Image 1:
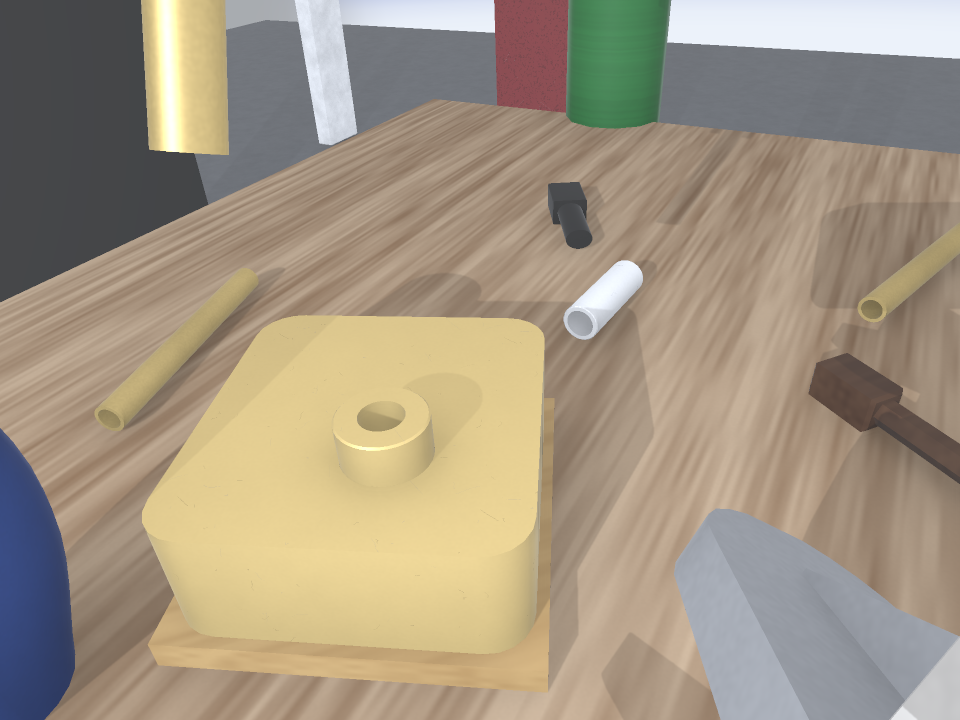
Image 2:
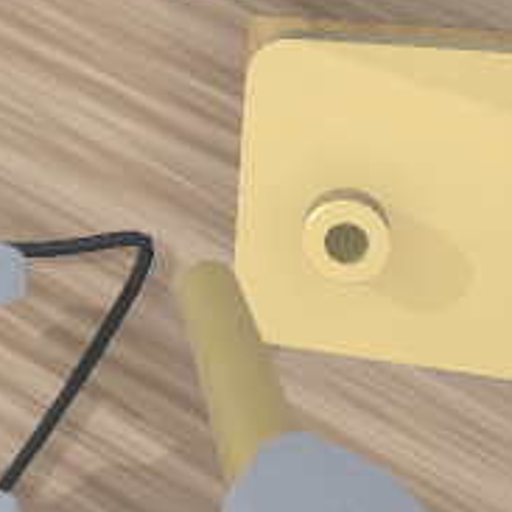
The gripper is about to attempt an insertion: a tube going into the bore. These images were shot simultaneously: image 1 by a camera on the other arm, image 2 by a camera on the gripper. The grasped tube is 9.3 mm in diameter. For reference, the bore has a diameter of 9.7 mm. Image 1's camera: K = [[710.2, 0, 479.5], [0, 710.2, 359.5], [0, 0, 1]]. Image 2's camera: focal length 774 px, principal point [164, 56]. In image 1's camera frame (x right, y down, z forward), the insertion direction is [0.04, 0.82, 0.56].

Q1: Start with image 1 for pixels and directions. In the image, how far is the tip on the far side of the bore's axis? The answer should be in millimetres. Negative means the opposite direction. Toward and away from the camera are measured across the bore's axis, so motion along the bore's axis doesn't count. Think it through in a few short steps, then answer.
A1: Image 1: tip at [189, 152], bore at [381, 415]
Image 2: tip at [207, 288], bore at [346, 243]
Let g be the gap along the axis, d the offset away from image 1's camera, and s the offset to the right in image 1
s ≈ -20.0 mm
In image 1 it looks 36.6 mm out along the axis: 0.79 g + 0.61 d + 0.05 s = 36.6
In image 2 it looks -20.8 mm across the axis (right is positive): 0.96 d + 0.28 s = -20.8
Solving: g = 59.8 mm, d = -15.8 mm
Answer: -15.8
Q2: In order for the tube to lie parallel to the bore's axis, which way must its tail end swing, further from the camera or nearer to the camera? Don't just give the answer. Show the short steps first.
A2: If it were straight, the tube would be seen about 74° from end-on
It's seen about 89° from end-on
Its tail end leans 89 - 74 = 15° further from the camera, so its tip points nearer to the camera
Answer: Nearer
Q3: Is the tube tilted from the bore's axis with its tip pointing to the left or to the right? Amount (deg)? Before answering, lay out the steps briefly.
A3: Tip at [189, 152]
10 mm back along its center line: [186, 67]
If it were straight, that would be at [166, 68]
The difference has a component of 17.7 px to the right
At about 8.78 px/mm, that's 17.7 / 8.78 = 2.0 mm
Its tail end leans asin(2.0 / 10) = 12° that way, so its tip points to the left
Answer: Left, 12°
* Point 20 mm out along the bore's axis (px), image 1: [367, 330]
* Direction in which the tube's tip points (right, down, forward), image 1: [-0.07, 0.96, 0.27]
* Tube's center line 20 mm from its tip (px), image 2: [234, 367]
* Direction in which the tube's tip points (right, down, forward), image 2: [-0.12, -0.21, 0.97]
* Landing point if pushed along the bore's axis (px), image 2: [249, 179]
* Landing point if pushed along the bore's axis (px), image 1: [284, 495]
